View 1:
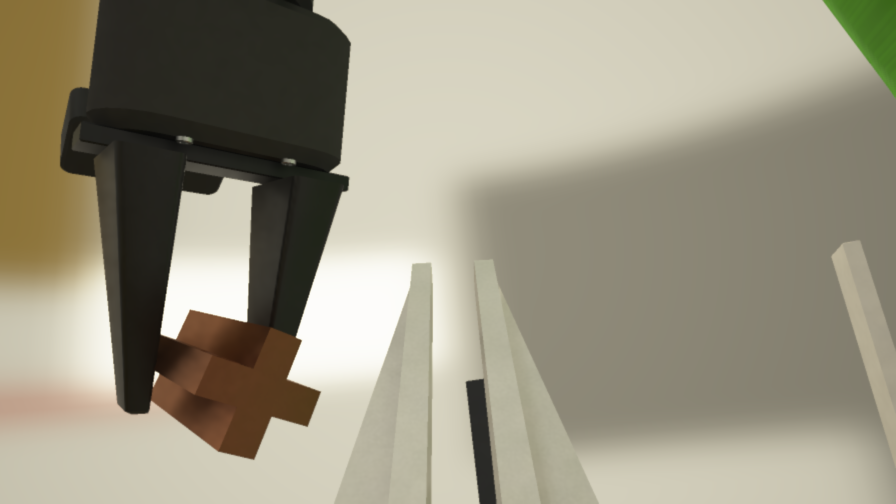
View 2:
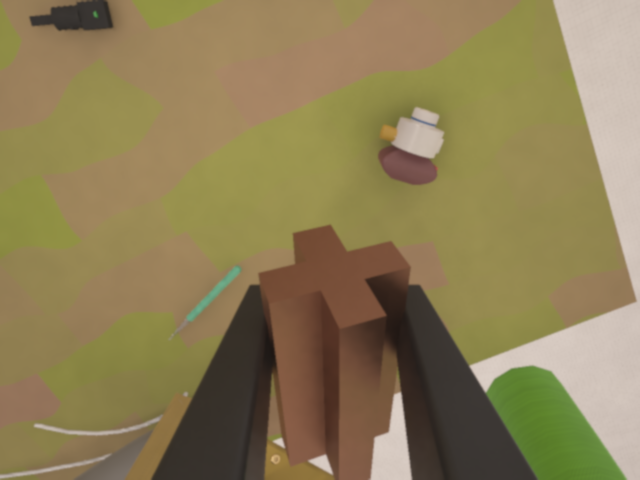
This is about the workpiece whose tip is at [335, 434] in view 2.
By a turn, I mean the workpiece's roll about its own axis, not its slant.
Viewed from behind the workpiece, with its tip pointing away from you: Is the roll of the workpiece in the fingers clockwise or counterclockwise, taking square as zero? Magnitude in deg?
counterclockwise, 19°

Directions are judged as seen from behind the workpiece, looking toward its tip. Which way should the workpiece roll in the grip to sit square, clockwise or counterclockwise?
clockwise
